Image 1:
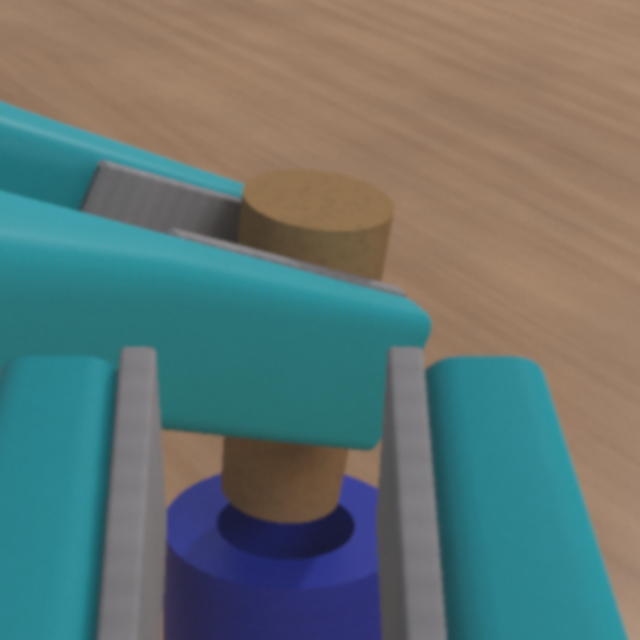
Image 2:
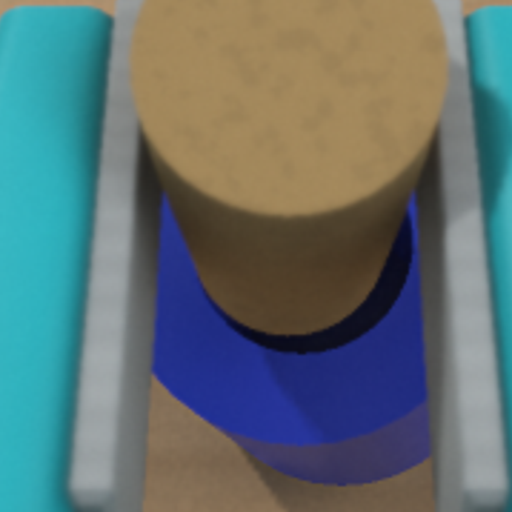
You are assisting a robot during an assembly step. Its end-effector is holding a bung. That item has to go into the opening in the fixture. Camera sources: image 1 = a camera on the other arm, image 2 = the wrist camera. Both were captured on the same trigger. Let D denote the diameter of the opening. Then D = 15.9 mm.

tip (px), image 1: [280, 489]
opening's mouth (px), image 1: [285, 523]
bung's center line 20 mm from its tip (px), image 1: [300, 333]
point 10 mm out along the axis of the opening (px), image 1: [287, 445]
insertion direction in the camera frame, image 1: [-0.02, 0.94, 0.34]
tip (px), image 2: [288, 235]
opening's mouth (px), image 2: [302, 240]
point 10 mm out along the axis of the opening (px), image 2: [289, 210]
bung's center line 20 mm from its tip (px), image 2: [288, 151]
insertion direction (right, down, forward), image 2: [0.10, 0.40, 0.91]
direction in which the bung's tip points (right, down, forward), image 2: [0.00, 0.44, 0.90]
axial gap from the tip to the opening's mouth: 4.3 mm
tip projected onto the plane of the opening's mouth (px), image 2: [294, 247]
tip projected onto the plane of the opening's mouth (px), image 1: [279, 522]
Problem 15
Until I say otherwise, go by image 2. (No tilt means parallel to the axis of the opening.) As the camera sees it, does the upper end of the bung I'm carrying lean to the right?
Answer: Yes
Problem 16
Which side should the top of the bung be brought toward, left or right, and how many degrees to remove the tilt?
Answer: Left, 6°
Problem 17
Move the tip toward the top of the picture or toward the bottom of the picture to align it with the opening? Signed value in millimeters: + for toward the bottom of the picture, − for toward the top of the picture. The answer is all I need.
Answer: -0.5
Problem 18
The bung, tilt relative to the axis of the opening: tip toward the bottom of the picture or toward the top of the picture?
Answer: down
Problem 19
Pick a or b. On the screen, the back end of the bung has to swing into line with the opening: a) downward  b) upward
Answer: a
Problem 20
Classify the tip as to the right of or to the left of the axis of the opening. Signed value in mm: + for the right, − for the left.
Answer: -0.6
